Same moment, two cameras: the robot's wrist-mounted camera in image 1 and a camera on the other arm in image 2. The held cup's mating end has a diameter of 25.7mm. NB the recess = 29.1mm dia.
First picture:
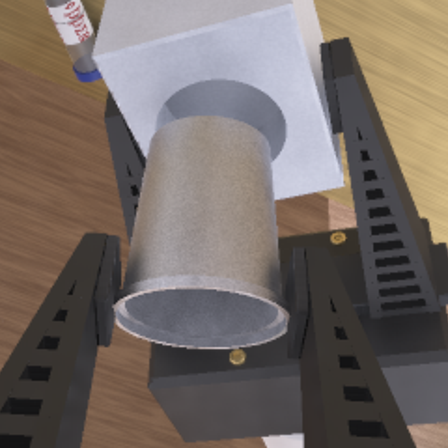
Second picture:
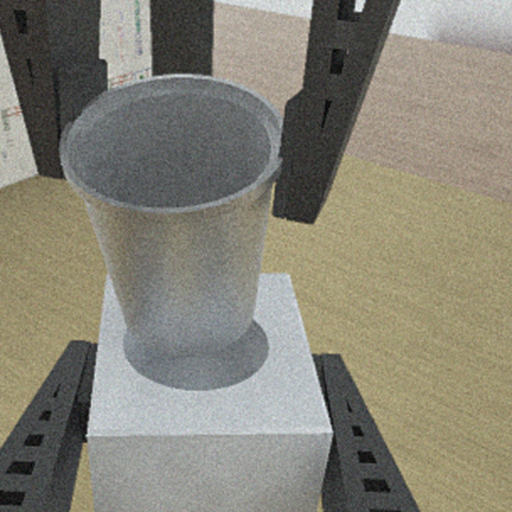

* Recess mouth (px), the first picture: (220,132)
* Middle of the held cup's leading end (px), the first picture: (209,150)
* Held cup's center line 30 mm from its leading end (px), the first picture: (203,281)
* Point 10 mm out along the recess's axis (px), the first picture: (219,163)
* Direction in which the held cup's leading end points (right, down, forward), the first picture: [0.05, -0.89, 0.46]
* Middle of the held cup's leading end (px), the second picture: (188,304)
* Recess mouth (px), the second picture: (196,341)
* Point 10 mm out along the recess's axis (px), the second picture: (197,300)
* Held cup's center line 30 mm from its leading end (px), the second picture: (177,180)
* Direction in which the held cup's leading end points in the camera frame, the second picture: [0.03, 0.62, 0.78]
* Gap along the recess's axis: 7.7 mm
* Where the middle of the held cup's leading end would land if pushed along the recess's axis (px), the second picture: (188,335)
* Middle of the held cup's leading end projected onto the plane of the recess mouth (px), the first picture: (211,127)
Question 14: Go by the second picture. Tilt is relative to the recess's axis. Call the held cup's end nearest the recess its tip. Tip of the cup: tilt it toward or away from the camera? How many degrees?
Toward, 14.4°
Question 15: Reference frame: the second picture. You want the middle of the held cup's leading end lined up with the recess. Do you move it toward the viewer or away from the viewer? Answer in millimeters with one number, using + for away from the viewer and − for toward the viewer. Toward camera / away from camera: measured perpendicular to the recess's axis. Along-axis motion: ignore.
-2.0
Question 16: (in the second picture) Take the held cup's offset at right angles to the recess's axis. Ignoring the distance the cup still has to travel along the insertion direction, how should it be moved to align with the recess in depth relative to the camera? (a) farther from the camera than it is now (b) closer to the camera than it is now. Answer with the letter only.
b
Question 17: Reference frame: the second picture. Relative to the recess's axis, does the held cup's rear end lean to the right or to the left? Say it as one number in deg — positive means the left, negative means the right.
+4.2
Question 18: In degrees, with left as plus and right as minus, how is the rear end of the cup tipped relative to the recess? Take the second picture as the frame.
+4.2°
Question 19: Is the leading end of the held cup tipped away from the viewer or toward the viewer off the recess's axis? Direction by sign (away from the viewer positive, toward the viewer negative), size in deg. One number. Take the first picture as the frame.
-15.0
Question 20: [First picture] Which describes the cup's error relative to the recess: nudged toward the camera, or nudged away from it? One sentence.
It's nudged toward the camera.
